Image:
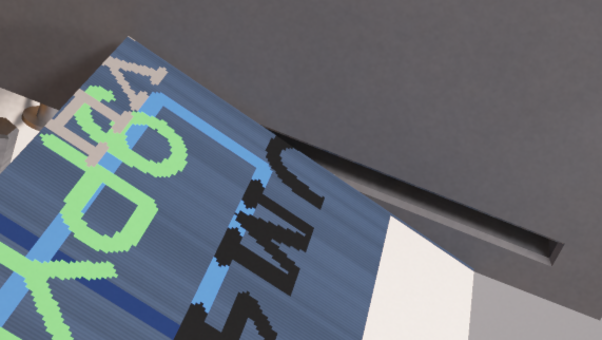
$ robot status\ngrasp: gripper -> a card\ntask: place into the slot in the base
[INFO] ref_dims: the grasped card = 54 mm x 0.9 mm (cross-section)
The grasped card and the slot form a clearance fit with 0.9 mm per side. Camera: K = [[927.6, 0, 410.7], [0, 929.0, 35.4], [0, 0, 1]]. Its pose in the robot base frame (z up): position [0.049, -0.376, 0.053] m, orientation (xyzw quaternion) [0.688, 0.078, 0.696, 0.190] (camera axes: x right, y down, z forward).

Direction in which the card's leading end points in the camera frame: [0.12, -0.42, 0.90]

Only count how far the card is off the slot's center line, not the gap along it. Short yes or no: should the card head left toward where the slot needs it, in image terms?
No

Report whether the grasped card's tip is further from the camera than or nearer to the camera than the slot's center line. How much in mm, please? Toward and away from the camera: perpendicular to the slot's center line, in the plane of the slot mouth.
Nearer, 0.3 mm

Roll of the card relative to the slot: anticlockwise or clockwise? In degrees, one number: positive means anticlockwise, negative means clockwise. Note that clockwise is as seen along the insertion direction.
-15
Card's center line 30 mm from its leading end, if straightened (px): (238, 316)

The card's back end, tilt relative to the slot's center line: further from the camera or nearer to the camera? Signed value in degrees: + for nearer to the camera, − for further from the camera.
-1

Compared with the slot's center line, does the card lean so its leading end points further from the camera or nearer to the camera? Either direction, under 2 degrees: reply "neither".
neither
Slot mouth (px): (354, 175)
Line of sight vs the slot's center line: 34 degrees
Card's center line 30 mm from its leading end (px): (240, 321)

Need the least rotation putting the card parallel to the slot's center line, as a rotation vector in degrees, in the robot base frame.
[0, -1, -1]
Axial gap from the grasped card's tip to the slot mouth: 0.5 mm

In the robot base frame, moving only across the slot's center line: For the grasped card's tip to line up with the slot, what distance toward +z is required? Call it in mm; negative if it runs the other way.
6.7
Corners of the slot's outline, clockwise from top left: (154, 87), (558, 245), (549, 261), (149, 105)
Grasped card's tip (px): (306, 158)

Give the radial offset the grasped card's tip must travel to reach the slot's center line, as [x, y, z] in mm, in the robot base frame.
[0.0, -0.1, 6.7]

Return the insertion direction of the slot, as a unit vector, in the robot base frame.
[0.96, 0.28, 0.00]
